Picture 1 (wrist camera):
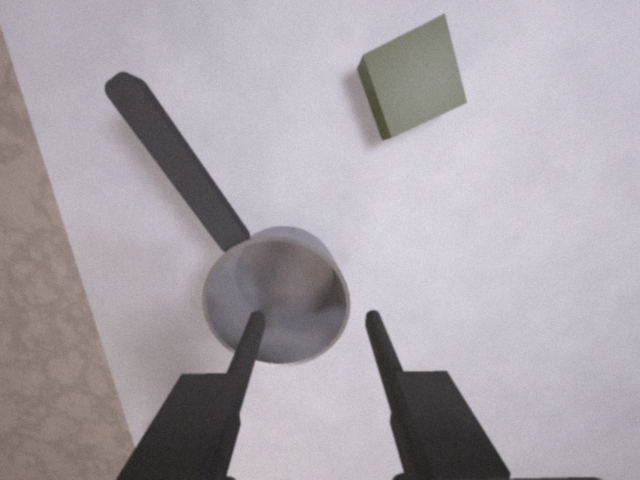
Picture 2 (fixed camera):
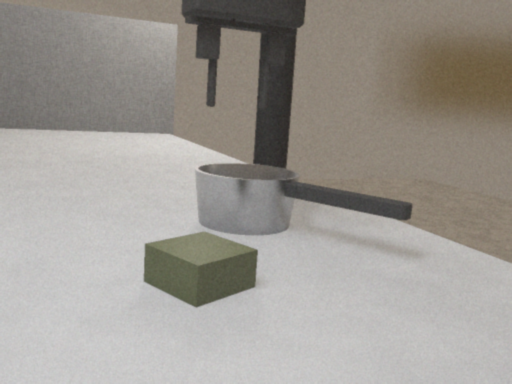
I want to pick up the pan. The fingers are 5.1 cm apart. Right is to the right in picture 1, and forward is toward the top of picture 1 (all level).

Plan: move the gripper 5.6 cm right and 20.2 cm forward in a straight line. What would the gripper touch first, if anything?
Nothing
